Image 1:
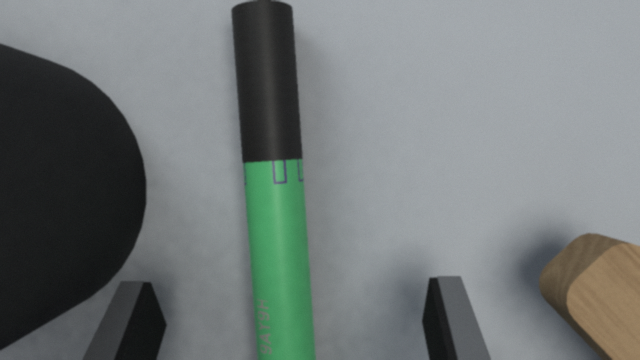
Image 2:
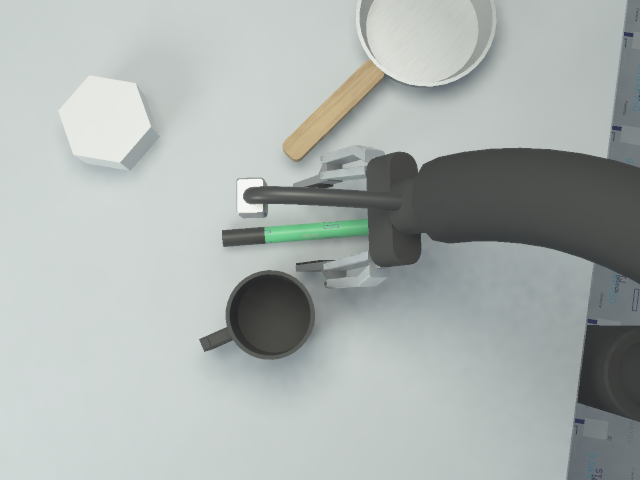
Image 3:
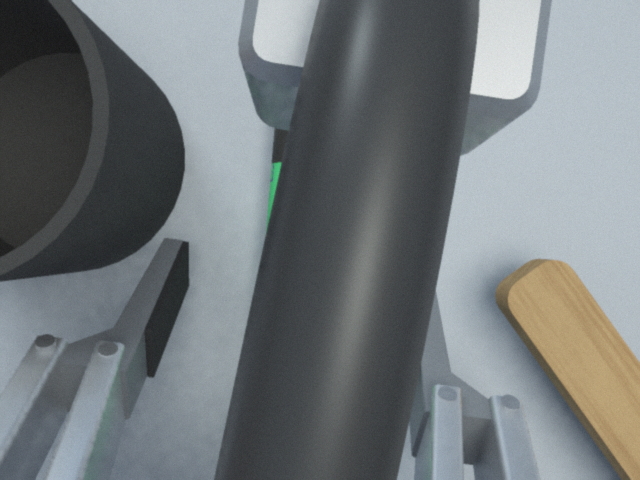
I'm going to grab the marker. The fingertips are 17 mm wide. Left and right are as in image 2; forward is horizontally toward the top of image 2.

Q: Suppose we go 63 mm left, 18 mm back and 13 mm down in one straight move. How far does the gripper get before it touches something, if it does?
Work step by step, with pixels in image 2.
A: Path of the gripper's tip: [302, 227] to [236, 247]
Height above the table: 18 mm to 5 mm
After 13 mm, a finger hits the mug at [282, 275].
Answer: About 13 mm
